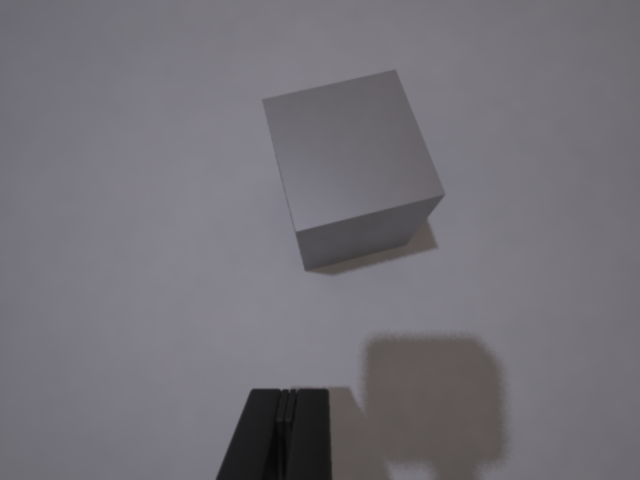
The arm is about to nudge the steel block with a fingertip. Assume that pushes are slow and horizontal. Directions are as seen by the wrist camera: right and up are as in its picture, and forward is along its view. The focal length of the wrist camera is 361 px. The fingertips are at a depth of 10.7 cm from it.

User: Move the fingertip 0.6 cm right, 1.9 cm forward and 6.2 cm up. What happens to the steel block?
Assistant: It slides, and turns clockwise by about 15° (seen from above).
